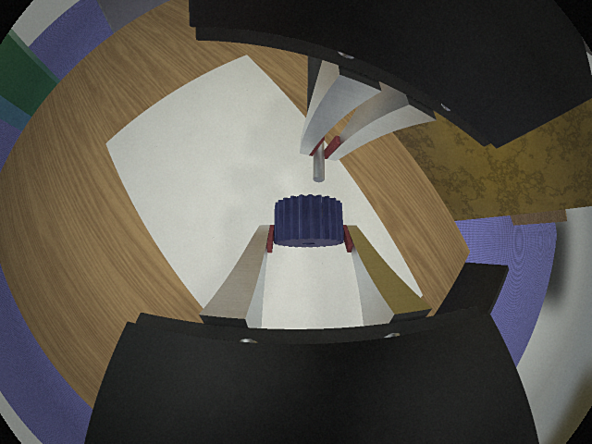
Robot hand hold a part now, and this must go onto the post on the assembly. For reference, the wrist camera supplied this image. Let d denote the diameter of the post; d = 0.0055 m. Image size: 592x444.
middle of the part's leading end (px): (308, 205)
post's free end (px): (318, 180)
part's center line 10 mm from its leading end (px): (308, 226)
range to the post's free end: 10.0 cm
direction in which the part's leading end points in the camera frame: [0.00, -0.98, 0.19]
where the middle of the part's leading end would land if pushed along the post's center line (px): (308, 185)
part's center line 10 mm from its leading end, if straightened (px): (307, 226)
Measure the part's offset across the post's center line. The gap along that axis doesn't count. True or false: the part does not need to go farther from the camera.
True
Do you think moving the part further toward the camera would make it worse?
No
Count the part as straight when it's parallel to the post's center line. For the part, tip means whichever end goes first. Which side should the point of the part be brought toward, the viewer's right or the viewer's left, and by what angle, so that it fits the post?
The viewer's right, 2.3°
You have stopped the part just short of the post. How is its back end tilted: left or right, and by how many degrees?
Right, 2.3°
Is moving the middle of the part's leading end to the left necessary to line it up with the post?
no
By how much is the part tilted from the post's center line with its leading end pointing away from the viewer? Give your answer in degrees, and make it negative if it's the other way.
-1.3
